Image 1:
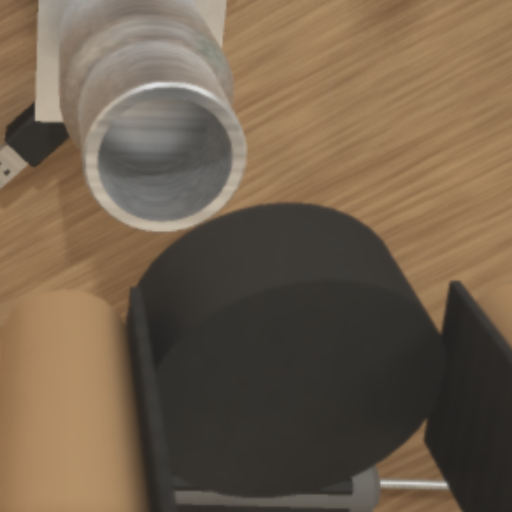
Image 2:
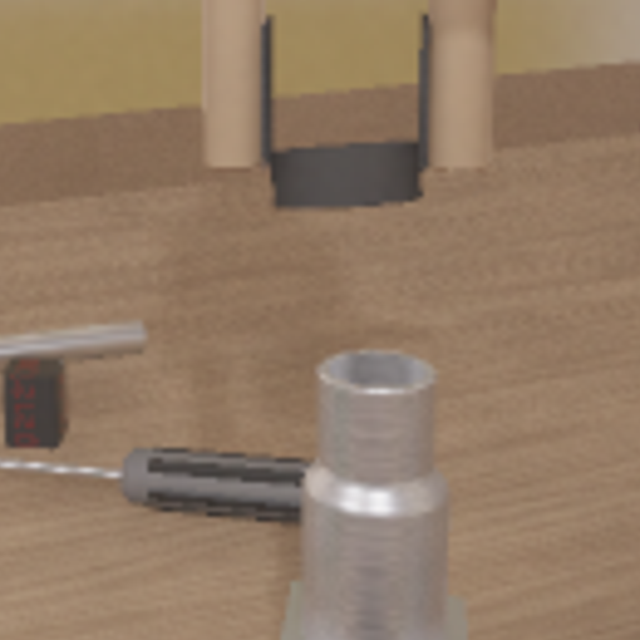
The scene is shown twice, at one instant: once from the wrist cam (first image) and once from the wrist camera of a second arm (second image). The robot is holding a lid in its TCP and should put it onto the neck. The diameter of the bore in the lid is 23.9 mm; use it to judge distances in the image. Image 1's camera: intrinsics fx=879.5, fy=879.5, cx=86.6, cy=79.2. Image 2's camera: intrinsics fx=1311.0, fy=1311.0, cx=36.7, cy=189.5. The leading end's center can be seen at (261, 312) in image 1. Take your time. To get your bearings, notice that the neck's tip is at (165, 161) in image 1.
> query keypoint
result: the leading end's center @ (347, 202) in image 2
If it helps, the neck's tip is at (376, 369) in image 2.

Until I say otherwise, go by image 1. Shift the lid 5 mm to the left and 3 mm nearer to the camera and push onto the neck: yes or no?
No. Tilt the lid's rear end 11° nearer to the camera, pivoting on its leading end. Then make that move, and guide it straight on.

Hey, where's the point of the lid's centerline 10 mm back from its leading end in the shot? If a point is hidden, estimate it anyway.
(292, 388)

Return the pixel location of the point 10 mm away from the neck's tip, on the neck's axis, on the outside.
(174, 194)

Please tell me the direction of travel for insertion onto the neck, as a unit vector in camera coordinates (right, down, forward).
[-0.03, -0.33, 0.94]

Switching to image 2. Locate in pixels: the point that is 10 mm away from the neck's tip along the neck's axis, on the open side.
(377, 322)

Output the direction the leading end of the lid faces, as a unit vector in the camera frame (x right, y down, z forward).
[0.08, 1.00, 0.05]

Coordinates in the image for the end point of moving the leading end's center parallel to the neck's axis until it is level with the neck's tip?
(346, 365)

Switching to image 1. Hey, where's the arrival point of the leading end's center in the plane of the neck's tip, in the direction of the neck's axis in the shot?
(207, 170)

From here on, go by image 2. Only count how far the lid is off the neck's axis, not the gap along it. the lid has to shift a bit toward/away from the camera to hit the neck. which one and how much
toward, 1 mm

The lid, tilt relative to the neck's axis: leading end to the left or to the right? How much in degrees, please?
4° right

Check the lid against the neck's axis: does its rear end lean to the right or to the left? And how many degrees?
4° left
